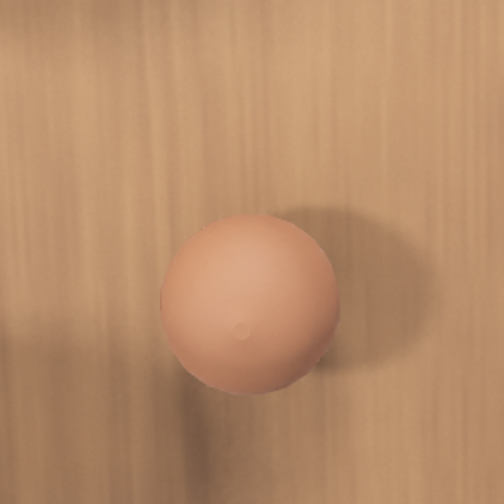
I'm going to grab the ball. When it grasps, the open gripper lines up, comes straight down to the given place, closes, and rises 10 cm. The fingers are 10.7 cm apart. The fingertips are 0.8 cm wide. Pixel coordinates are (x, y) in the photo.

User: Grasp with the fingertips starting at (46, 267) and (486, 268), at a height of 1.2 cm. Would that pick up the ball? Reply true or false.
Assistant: true
